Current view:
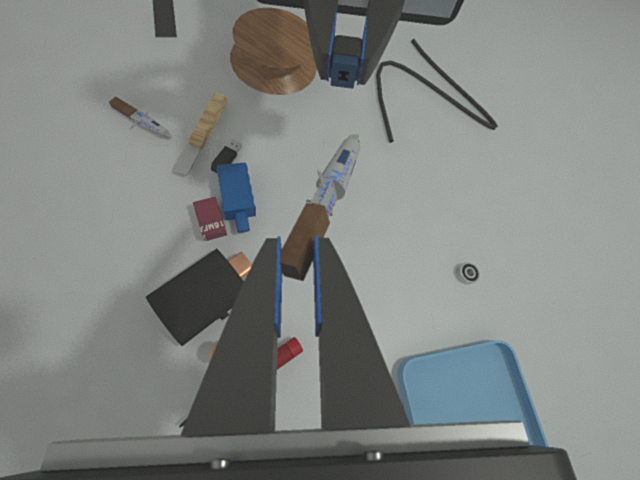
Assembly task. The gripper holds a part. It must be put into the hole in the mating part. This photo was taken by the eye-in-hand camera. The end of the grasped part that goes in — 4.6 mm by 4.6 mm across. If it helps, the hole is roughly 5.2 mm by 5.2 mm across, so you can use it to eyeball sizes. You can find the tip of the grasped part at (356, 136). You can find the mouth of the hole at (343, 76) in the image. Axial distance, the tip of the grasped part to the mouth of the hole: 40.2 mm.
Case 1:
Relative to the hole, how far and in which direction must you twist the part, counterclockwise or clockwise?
Twist it 16.8° clockwise.
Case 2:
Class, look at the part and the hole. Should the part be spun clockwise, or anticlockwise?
clockwise
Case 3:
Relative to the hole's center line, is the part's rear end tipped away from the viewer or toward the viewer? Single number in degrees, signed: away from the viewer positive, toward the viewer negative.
-0.6
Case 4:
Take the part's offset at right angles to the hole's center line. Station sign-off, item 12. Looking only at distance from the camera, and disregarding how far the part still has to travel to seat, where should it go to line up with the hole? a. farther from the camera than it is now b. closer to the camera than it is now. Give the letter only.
b
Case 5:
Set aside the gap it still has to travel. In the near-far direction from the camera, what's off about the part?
It's too far from the camera.
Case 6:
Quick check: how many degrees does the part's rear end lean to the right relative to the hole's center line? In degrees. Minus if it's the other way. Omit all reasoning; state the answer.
-14.6
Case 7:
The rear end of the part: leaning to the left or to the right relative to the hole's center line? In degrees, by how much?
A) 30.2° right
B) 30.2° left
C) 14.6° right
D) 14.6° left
D
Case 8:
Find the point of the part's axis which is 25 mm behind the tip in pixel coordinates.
(337, 175)
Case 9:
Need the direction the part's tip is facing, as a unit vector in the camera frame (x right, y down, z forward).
[0.37, -0.79, 0.49]
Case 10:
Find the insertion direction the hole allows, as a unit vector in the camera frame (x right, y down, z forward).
[0.12, -0.85, 0.51]
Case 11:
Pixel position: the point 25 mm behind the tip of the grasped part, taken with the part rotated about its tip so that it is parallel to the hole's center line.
(352, 178)
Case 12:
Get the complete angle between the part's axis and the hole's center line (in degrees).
14.6
